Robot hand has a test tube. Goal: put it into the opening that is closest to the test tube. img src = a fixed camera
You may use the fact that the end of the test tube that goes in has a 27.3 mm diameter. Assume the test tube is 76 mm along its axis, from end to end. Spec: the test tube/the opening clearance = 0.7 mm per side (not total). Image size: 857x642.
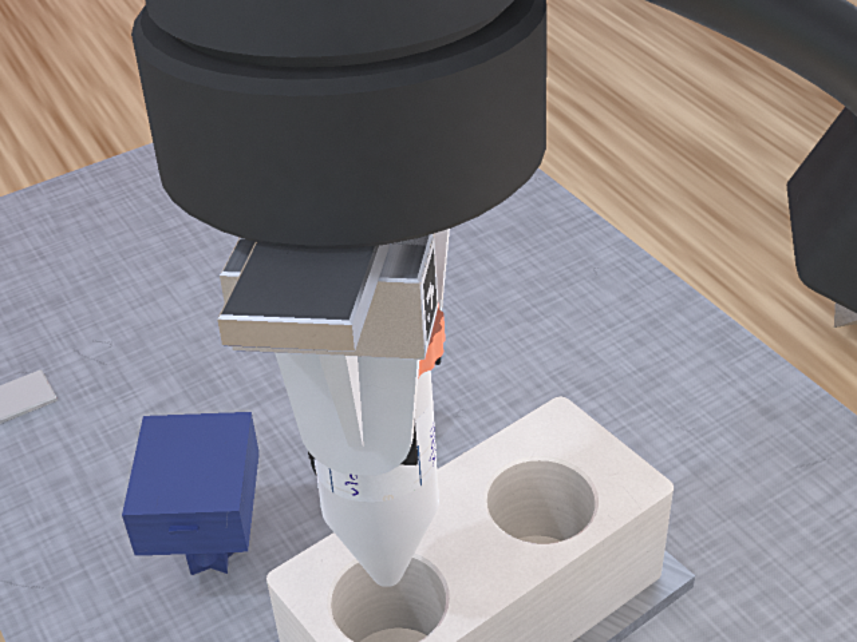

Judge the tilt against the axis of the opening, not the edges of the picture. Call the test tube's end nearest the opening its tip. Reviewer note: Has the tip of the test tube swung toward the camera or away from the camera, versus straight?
The tip has swung 6.9° toward the camera.
